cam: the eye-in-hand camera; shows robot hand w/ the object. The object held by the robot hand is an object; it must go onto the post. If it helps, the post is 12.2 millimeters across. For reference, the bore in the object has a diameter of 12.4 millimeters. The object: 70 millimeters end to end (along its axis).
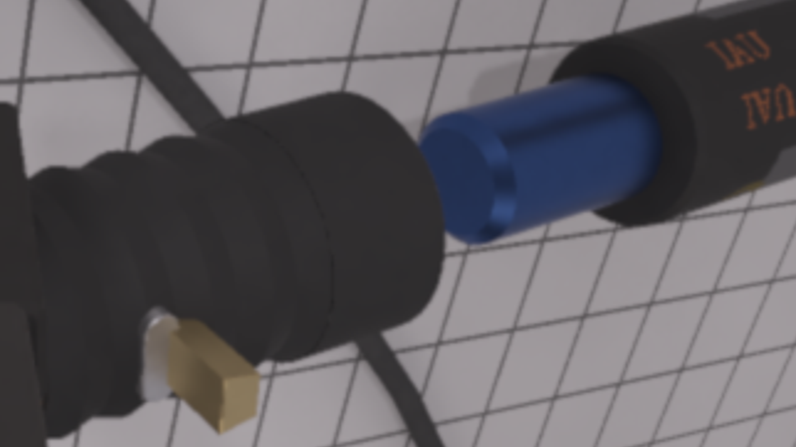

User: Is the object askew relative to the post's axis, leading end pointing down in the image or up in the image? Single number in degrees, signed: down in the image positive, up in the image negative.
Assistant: 0

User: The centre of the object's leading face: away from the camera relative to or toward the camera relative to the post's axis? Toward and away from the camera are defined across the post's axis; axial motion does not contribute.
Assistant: Toward

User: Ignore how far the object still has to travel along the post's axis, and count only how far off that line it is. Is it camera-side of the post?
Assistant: Yes.

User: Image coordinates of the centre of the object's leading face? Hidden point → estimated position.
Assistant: (359, 209)

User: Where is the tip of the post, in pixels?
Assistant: (452, 182)

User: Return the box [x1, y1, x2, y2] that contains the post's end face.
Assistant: [413, 128, 494, 235]

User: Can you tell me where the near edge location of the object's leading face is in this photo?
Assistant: (439, 185)

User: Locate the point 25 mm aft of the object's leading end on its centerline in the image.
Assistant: (77, 293)

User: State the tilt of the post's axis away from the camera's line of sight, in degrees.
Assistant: 49 deg

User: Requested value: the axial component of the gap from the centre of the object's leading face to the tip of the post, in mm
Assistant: 17.2 mm

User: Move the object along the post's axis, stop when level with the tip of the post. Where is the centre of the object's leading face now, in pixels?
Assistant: (527, 159)
